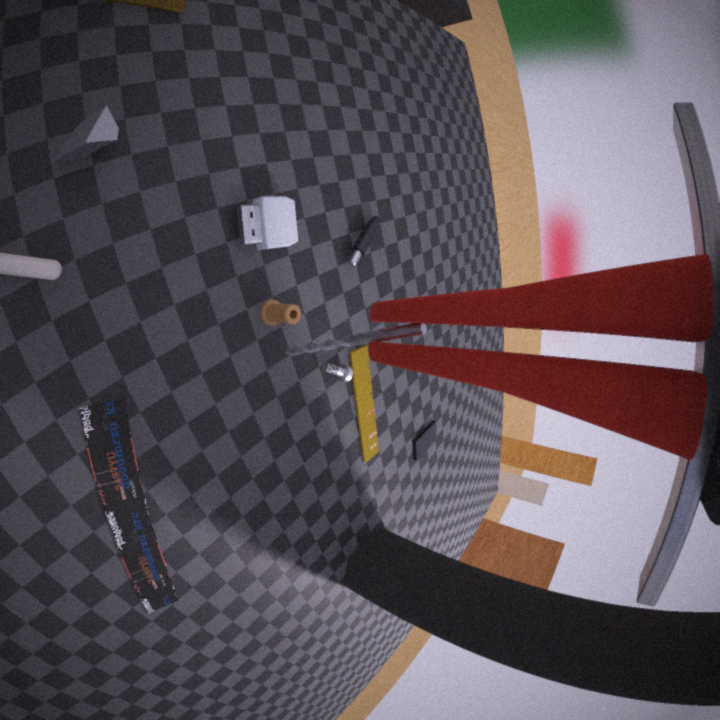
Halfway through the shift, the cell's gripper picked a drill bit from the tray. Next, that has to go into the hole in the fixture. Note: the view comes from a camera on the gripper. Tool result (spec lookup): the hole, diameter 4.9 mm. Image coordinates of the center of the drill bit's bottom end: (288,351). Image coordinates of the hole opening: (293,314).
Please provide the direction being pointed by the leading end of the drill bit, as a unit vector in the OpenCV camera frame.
[-0.76, 0.09, 0.64]
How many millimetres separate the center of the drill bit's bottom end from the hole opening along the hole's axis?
17 mm
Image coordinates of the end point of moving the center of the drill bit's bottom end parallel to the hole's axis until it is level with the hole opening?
(266,347)
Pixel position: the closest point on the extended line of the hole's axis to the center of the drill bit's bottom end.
(316,316)
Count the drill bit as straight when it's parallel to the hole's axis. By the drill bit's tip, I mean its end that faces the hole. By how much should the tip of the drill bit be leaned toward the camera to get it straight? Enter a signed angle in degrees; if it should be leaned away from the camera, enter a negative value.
3°
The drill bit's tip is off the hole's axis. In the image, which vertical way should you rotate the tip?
Up
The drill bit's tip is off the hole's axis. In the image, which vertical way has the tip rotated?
Down
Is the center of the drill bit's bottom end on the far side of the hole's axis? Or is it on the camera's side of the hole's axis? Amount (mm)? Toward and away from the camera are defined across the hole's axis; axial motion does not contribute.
14 mm to the camera's side
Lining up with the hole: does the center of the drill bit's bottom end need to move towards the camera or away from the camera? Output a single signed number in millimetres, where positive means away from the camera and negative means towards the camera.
14
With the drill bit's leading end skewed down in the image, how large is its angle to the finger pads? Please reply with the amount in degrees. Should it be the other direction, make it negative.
11
